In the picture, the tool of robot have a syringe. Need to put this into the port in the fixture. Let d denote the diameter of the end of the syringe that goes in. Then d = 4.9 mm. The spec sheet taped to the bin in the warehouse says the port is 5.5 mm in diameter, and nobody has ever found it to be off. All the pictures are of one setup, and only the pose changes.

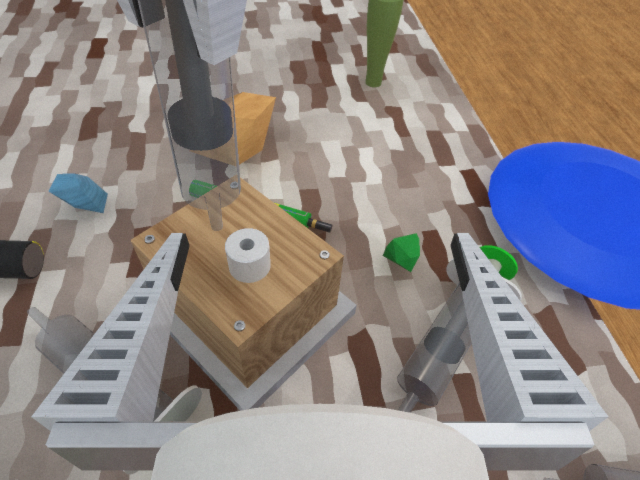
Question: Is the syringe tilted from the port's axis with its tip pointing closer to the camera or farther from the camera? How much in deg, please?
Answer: 0 degrees
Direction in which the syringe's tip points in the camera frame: [-0.08, 0.64, 0.77]

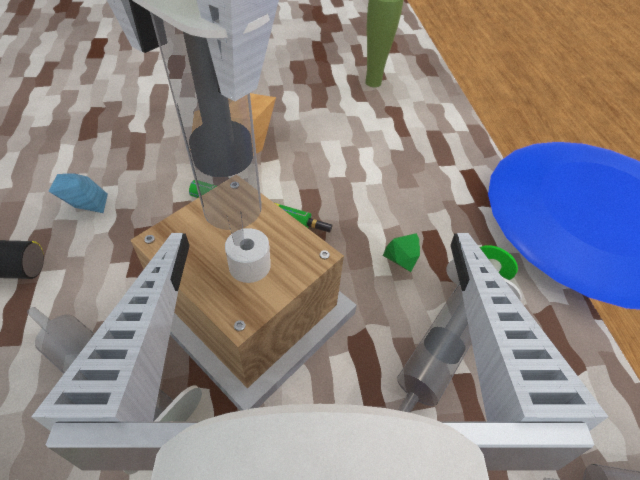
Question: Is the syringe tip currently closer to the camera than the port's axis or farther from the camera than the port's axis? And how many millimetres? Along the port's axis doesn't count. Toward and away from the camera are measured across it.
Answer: 2.4 mm closer
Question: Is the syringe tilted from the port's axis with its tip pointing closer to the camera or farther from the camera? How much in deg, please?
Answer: 1 degree farther
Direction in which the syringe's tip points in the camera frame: [-0.04, 0.60, 0.80]

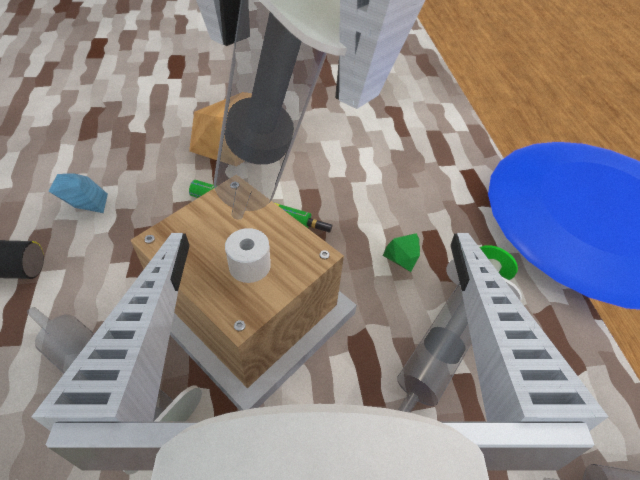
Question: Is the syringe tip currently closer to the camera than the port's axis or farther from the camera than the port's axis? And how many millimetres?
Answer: 0.0 mm
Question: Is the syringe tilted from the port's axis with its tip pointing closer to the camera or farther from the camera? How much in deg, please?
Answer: 14 degrees farther
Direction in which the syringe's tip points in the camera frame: [-0.29, 0.45, 0.85]

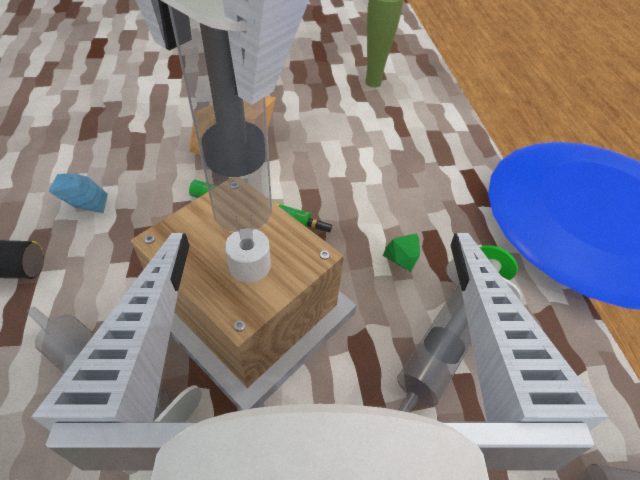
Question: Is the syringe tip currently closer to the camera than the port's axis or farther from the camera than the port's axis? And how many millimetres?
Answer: 5.3 mm closer
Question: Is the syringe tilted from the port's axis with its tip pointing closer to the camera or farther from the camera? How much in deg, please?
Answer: 0 degrees
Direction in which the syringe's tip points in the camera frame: [-0.04, 0.63, 0.78]

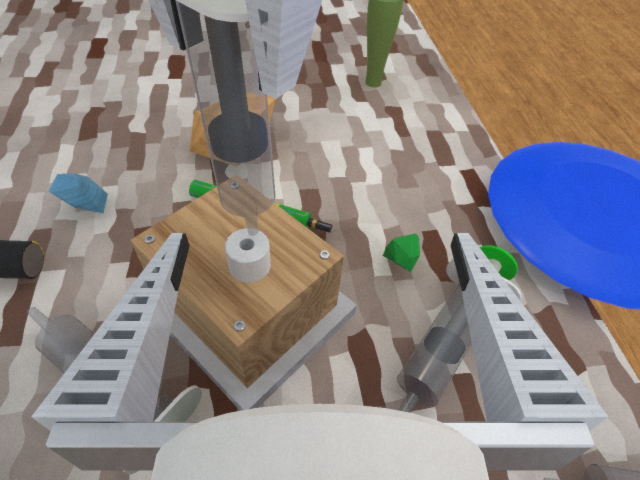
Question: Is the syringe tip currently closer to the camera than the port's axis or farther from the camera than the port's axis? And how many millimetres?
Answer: 3.2 mm farther
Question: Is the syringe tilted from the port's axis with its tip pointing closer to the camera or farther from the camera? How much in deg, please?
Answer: 1 degree closer
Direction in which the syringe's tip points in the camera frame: [-0.02, 0.63, 0.77]

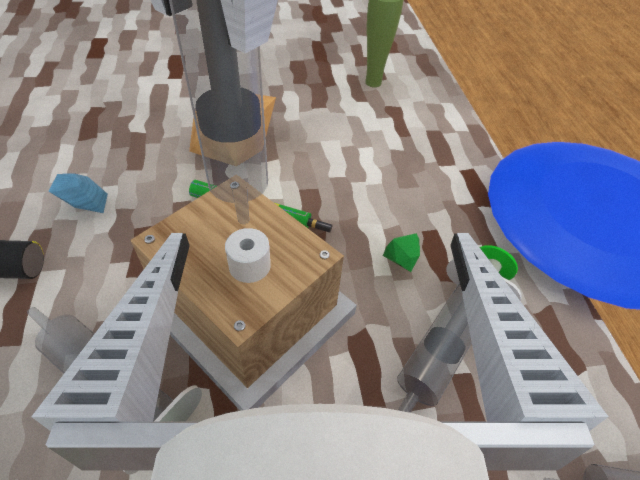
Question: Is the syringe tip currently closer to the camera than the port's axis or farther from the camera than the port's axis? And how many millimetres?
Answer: 0.0 mm
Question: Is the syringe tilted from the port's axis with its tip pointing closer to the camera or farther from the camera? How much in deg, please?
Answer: 0 degrees
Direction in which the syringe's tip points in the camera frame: [-0.04, 0.63, 0.78]

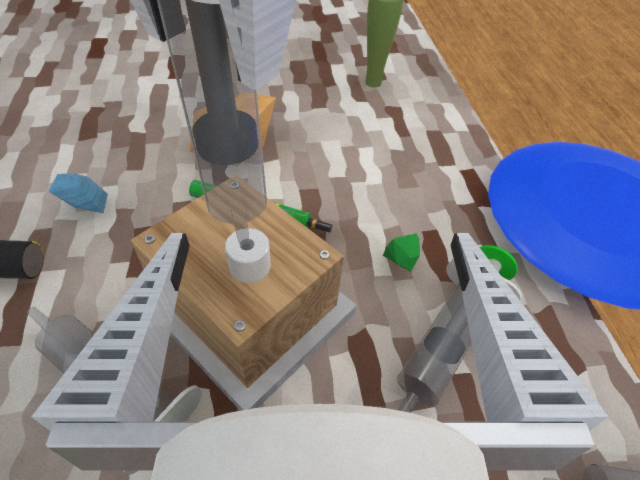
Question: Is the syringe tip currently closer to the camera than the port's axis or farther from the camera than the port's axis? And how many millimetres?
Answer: 5.2 mm closer
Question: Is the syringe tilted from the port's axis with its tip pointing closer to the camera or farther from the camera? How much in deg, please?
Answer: 2 degrees closer
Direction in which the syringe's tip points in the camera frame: [-0.02, 0.65, 0.76]

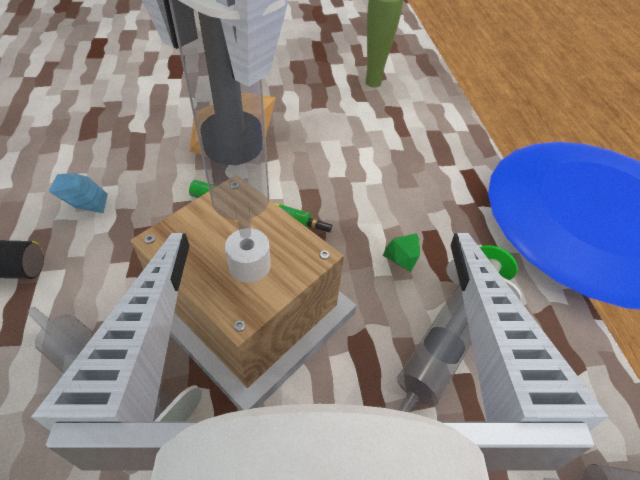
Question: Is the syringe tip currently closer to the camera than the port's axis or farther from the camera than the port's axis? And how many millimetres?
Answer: 0.1 mm closer
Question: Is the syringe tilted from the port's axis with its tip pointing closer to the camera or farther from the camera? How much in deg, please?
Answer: 0 degrees
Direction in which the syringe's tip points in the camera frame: [-0.04, 0.62, 0.78]
